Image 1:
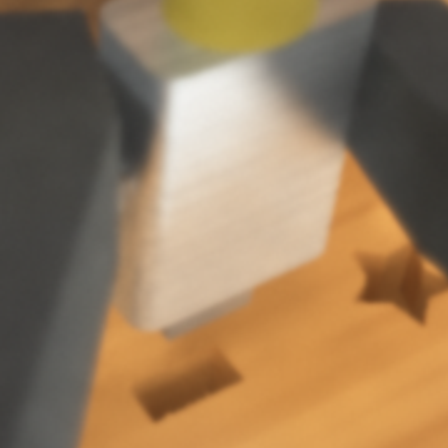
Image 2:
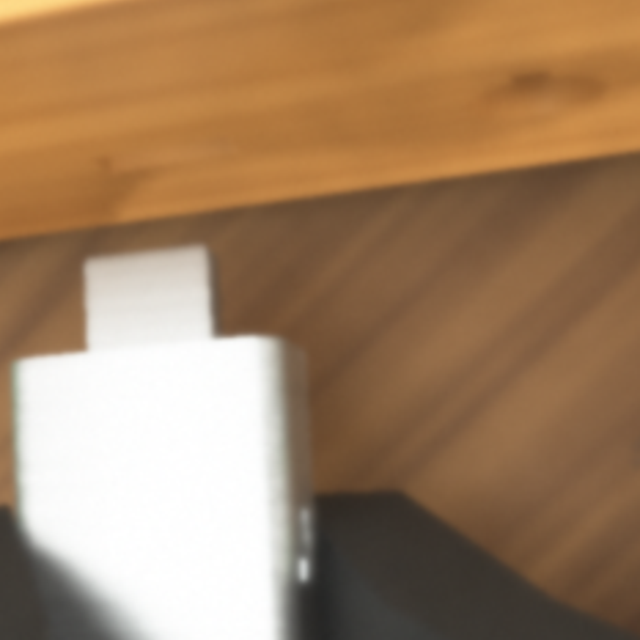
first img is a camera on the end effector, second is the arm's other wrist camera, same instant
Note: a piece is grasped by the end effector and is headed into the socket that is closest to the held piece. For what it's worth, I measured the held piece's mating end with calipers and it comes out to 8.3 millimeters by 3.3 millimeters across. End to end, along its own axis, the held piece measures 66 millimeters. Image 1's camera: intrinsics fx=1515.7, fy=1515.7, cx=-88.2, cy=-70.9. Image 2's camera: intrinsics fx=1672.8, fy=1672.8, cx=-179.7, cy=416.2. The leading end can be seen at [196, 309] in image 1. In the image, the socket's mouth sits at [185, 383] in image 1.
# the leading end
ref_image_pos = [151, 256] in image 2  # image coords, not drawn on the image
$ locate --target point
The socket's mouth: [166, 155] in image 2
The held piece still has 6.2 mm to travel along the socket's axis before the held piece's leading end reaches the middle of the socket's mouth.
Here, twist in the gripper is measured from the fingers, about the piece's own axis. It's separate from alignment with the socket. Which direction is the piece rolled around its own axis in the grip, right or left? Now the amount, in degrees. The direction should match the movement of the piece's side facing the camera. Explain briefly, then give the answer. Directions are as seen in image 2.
Across its leading end, its midline runs from [95, 263] to [209, 249]
Square in the fingers, that would run from [93, 257] to [209, 254]
So it's rolled about 26° left
Final answer: Left, 26°
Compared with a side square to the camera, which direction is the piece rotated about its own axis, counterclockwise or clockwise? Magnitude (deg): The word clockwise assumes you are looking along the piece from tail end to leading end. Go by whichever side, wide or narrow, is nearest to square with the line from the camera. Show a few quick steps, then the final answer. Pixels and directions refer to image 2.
Across its leading end, its midline runs from [95, 263] to [209, 249]
Square to the camera, that would run from [92, 259] to [210, 252]
So it's rolled about 16° counterclockwise
Final answer: Counterclockwise, 16°
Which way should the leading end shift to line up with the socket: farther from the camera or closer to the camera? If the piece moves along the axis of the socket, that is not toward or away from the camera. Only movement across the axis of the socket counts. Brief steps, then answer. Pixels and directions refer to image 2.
Image 2: leading end at [151, 256], socket at [166, 155]
Image 1: leading end at [196, 309], socket at [185, 383]
Let g be the gap along the axis, d the offset away from image 2's camera, and s the offset to the right in image 2
s ≈ -1.3 mm
In image 2 it looks 6.7 mm out along the axis: 0.96 g + 0.26 d = 6.7
In image 1 it looks 6.0 mm out along the axis: 0.6 g + 0.72 d - 0.35 s = 6.0
Solving: g = 6.3 mm, d = 2.4 mm
Final answer: Closer
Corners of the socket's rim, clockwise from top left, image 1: [126, 386], [215, 344], [244, 379], [154, 423]
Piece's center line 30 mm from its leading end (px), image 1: [235, 34]
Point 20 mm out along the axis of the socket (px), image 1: [205, 220]
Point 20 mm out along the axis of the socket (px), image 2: [183, 453]
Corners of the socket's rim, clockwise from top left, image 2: [91, 158], [226, 137], [241, 152], [110, 172]
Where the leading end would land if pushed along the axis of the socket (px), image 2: [146, 166]
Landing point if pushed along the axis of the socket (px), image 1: [190, 356]
